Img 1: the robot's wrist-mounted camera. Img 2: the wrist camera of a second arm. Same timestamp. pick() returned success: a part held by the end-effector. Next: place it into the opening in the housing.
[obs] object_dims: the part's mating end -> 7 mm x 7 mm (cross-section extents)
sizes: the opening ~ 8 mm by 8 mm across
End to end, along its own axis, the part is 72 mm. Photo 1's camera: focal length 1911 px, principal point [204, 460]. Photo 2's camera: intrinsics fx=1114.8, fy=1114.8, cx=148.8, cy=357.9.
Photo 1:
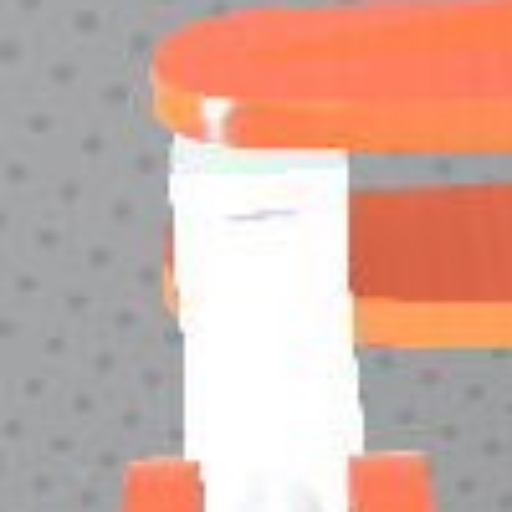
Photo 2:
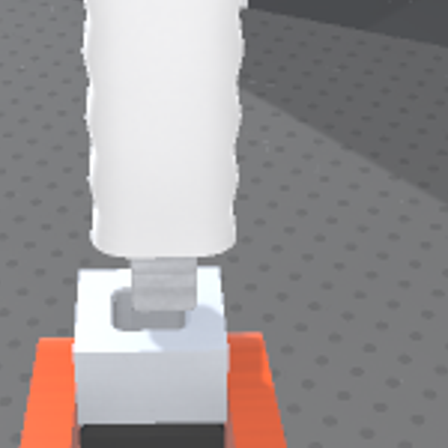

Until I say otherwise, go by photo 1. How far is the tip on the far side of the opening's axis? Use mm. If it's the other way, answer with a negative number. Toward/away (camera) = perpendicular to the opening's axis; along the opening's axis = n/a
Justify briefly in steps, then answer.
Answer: Photo 1: tip at [267, 248], opening at [262, 252]
Photo 2: tip at [163, 294], opening at [149, 307]
Let g be the gap along the axis, d the offset away from photo 1's camera, and s the offset to the right in photo 1
s ≈ 0.5 mm
In photo 1 it looks -0.4 mm out along the axis: 0.47 g + 0.88 d = -0.4
In photo 2 it looks 1.5 mm out along the axis: 0.83 g - 0.56 s = 1.5
Solving: g = 2.1 mm, d = -1.6 mm
Answer: -1.6
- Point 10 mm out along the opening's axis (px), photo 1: [264, 304]
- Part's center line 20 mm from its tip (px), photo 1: [270, 358]
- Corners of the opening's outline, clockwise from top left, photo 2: [114, 289], [184, 287], [187, 327], [113, 329]
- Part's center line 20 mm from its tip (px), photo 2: [163, 123]
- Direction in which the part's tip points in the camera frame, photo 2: [0.01, 0.81, 0.59]
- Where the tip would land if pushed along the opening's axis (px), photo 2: [163, 310]
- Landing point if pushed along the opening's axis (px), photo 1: [266, 237]

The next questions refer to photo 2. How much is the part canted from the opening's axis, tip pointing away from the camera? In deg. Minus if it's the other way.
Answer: 0
